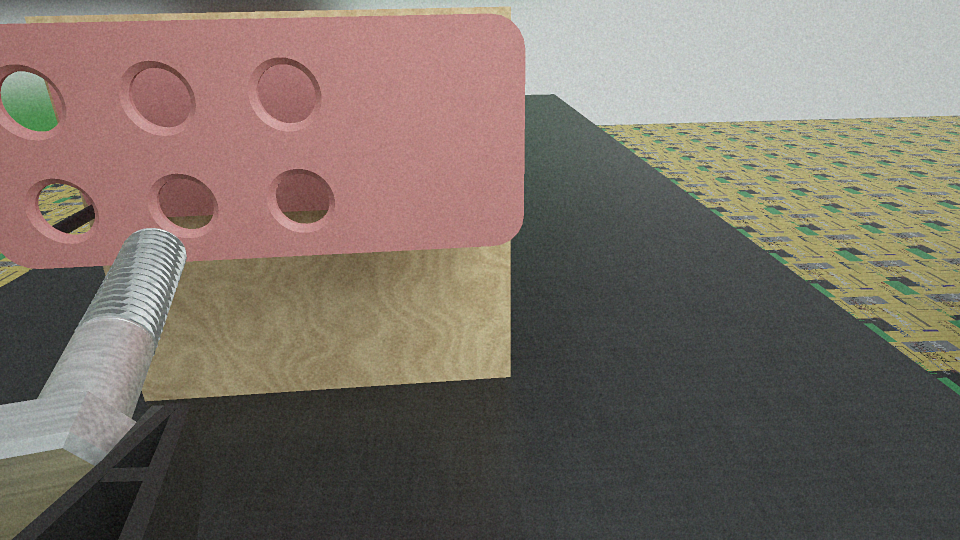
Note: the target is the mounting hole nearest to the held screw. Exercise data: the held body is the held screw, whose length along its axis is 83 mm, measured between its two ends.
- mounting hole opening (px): (183, 206)
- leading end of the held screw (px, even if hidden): (156, 252)
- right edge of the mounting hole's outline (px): (211, 206)
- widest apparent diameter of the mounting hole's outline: 60 px
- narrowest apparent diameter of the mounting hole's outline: 49 px
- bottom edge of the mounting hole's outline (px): (189, 232)
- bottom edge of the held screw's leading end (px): (162, 274)
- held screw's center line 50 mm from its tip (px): (104, 367)
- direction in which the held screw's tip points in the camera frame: [-0.26, -0.50, 0.83]
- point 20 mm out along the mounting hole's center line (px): (155, 227)
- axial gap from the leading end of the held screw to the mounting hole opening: 26.9 mm
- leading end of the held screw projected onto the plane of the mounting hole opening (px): (192, 221)
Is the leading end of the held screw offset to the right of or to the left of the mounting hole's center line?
right
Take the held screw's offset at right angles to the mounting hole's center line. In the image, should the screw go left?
Yes
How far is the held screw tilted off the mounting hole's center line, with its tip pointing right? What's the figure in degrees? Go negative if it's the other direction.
-10
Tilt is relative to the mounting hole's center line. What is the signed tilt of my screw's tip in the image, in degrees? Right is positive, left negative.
-10°
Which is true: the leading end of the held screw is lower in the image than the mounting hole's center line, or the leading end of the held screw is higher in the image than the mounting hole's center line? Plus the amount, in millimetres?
lower, 4.8 mm
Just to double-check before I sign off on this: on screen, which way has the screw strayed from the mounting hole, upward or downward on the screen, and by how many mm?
Downward, 4.8 mm
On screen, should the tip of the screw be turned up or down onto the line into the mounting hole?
down
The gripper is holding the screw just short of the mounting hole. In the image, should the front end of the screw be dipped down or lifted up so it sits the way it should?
down
